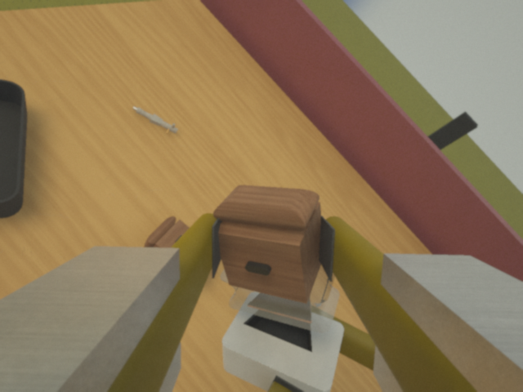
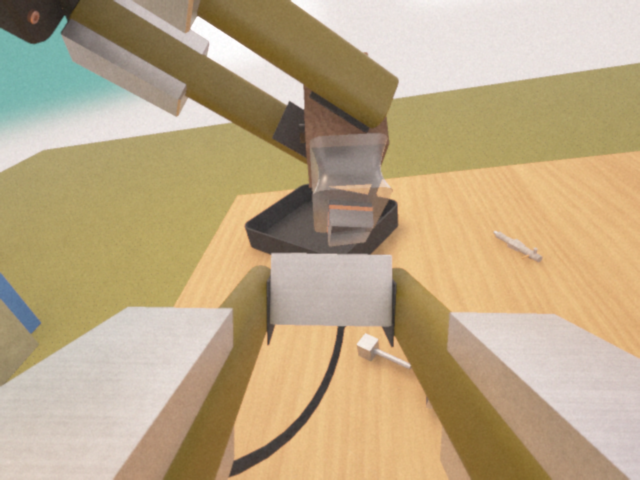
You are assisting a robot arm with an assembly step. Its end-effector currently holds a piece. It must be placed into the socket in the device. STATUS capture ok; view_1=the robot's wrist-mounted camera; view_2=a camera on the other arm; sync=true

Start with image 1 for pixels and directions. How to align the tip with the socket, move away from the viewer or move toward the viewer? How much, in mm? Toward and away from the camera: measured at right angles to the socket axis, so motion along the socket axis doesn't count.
3 mm toward

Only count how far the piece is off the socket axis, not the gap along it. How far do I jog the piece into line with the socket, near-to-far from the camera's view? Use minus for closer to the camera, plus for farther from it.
-3 mm

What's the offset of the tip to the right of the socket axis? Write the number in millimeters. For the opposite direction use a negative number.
1

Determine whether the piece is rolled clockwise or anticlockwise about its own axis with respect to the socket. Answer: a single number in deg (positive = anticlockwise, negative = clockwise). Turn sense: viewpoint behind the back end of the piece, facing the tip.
-1

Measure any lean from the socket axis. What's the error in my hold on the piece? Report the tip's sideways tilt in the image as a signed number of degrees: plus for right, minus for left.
11°

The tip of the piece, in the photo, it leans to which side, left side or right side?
right
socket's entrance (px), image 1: [282, 323]
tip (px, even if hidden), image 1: [285, 310]
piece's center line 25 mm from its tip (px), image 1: [279, 278]
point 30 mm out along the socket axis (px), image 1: [286, 286]
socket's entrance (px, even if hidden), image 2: [342, 256]
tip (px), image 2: [349, 236]
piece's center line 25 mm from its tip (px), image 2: [345, 181]
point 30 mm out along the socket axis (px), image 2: [343, 185]
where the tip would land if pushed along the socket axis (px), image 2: [349, 256]
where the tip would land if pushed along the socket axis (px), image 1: [284, 319]
